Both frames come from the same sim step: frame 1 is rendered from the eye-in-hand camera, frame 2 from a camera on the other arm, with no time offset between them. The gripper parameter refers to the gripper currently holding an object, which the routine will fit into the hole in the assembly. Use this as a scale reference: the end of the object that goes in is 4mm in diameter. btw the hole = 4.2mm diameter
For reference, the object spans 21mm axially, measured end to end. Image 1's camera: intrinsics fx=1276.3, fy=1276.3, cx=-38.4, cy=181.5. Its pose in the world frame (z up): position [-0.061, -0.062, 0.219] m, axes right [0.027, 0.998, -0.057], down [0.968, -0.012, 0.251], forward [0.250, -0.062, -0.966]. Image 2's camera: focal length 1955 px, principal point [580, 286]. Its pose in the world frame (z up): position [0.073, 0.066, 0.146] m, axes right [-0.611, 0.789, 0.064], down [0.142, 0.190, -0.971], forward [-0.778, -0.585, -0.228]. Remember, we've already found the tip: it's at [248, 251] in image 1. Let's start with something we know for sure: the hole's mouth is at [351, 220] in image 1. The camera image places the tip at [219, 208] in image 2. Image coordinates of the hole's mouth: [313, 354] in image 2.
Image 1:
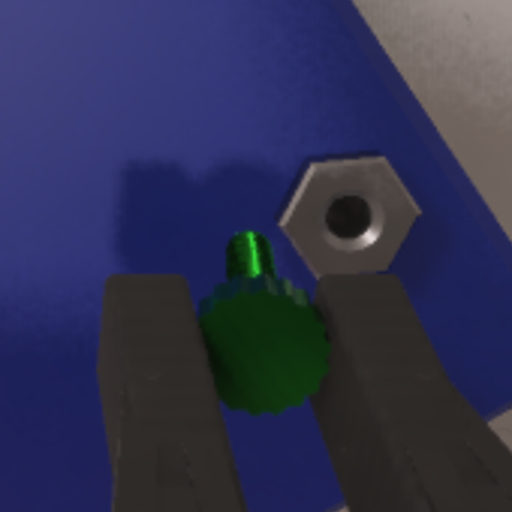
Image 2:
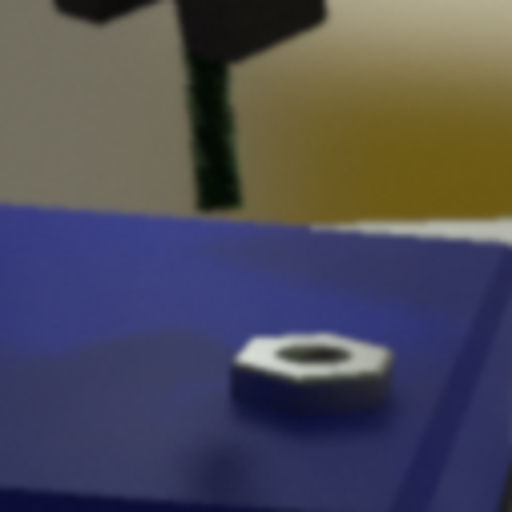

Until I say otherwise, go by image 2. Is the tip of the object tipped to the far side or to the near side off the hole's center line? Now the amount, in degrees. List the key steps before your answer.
Tip at [219, 208]
10 mm back along its center line: [207, 78]
If it were straight, that would be at [222, 78]
The difference has a component of 1.1 px to the far side
At about 1.82 px/mm, that's 1.1 / 1.82 = 0.6 mm
Its back end leans asin(0.6 / 10) = 3° that way, so its tip points to the near side
Answer: 3 degrees to the near side

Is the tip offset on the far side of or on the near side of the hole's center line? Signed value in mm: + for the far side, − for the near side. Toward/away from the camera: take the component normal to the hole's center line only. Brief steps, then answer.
Image 2: tip at [219, 208], hole at [313, 354]
Image 1: tip at [248, 251], hole at [351, 220]
Let g be the gap along the axis, d the offset away from image 2's camera, and s the offset to the right in image 2
s ≈ -7.3 mm
In image 2 it looks 10.9 mm out along the axis: 0.96 g + 0.27 d + 0.01 s = 10.9
In image 1 it looks -3.1 mm out along the axis: 0.36 g - 0.93 d - 0.1 s = -3.1
Solving: g = 9.3 mm, d = 7.7 mm
Answer: +7.7

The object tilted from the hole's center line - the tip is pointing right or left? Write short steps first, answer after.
Tip at [219, 208]
10 mm back along its center line: [207, 78]
If it were straight, that would be at [222, 78]
The difference has a component of 15.4 px left
At about 13.47 px/mm, that's 15.4 / 13.47 = 1.1 mm
Its back end leans asin(1.1 / 10) = 6° that way, so its tip points right
Answer: Right

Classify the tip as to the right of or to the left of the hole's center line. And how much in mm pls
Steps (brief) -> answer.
Tip at [219, 208], hole at [313, 354]
Gap along the axis ≈ 9.3 mm
Pushed straight in, it lands at [217, 325]
Its miss has a component of 97.3 px left
Scale that way ≈ 13.31 px/mm
Offset = 97.3 / 13.31 = 7.3 mm
Answer: 7.3 mm left
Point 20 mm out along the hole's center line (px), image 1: [414, 294]
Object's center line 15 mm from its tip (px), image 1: [256, 322]
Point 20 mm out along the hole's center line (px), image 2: [322, 87]
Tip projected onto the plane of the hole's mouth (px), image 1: [232, 220]

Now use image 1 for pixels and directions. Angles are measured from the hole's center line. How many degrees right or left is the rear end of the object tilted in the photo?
7° left.
